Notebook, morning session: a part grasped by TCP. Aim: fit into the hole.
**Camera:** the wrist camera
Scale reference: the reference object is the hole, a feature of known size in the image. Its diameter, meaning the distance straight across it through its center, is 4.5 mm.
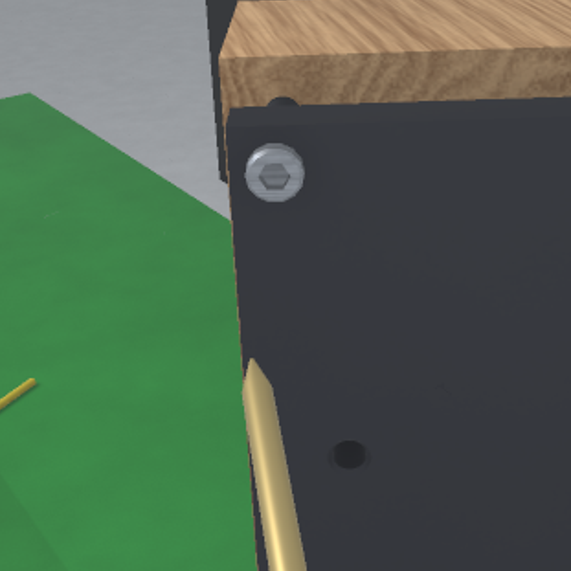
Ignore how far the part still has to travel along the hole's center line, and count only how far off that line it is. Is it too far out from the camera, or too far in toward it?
Too far in toward the camera, 27 mm.
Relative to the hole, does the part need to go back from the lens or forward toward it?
Back from the lens, 27 mm.
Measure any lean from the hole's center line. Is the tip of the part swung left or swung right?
It's swung left.
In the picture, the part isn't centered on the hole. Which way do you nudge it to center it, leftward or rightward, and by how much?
Rightward, 12 mm
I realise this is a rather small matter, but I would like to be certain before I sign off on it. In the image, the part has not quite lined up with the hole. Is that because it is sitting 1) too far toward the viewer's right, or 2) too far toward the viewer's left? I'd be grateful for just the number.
2
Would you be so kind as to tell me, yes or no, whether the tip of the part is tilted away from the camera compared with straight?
No
